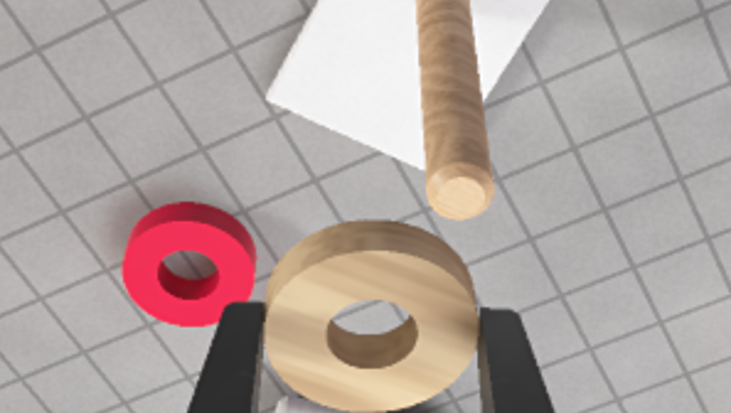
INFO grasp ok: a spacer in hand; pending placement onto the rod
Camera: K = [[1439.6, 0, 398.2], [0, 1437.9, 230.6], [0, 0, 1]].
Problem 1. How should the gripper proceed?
Tilt the spacer's tail end 3° towards the camera, pivoting on its leading end. Shift the spacer 10.7 mm right and 10.2 mm away from the camera. Then guide it straight on.
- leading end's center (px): (370, 301)
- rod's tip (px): (460, 197)
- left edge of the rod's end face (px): (437, 198)
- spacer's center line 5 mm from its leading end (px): (371, 333)
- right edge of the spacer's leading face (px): (474, 293)
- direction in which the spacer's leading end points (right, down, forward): [-0.05, -0.61, 0.79]
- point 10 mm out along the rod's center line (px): (465, 243)
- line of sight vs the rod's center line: 33°
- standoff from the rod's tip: 33.7 mm
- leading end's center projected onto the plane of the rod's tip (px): (370, 131)
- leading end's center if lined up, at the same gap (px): (477, 373)
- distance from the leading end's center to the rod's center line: 14.8 mm
